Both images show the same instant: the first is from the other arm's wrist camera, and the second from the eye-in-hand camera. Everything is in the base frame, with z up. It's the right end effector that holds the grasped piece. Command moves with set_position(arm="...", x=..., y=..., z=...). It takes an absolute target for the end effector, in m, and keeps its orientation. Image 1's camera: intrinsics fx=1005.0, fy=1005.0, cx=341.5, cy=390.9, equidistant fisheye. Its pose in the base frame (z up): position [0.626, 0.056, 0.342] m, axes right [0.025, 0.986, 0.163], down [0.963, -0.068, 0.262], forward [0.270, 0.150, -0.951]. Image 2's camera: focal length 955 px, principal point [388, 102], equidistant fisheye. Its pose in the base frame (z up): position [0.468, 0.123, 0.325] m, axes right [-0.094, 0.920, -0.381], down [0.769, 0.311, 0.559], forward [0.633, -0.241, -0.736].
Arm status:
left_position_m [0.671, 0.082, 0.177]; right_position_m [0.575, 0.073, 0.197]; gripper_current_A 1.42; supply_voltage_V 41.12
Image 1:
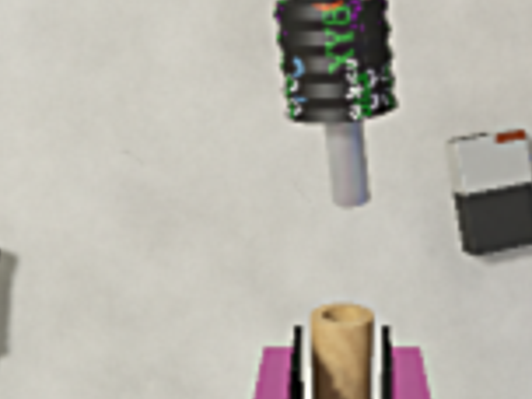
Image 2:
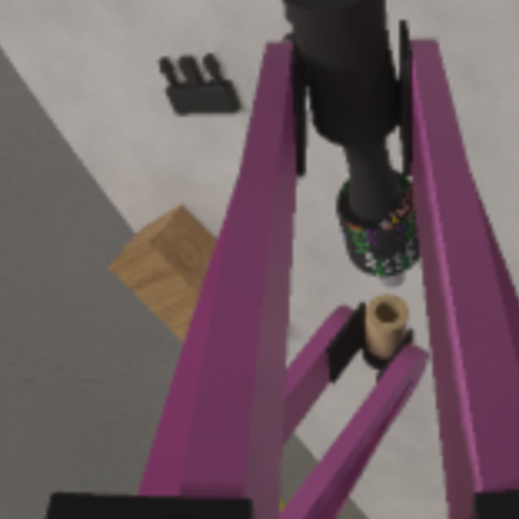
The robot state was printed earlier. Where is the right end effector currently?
[0.575, 0.073, 0.197]

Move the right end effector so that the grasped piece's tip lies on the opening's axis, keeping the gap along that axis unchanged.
set_position(arm="right", x=0.575, y=0.072, z=0.196)
